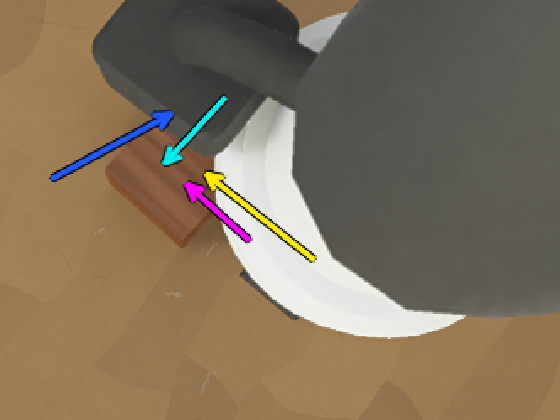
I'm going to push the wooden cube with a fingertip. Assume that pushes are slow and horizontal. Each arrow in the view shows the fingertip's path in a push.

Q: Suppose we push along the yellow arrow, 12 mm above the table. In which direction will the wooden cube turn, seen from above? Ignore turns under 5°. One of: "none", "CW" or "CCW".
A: CCW
